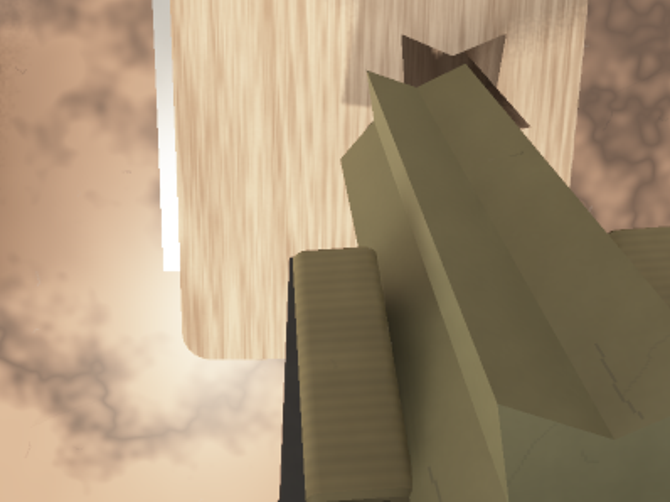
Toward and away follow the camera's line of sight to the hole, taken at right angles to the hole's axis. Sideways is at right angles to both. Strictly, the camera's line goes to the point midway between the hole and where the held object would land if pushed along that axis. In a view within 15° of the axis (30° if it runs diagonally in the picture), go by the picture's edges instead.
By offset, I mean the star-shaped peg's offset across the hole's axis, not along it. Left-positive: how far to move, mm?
-8 mm
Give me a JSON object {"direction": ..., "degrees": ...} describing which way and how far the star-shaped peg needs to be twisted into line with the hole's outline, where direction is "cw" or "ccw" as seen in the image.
{"direction": "cw", "degrees": 4}
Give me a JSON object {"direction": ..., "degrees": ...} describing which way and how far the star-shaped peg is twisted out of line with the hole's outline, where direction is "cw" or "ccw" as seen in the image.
{"direction": "ccw", "degrees": 4}
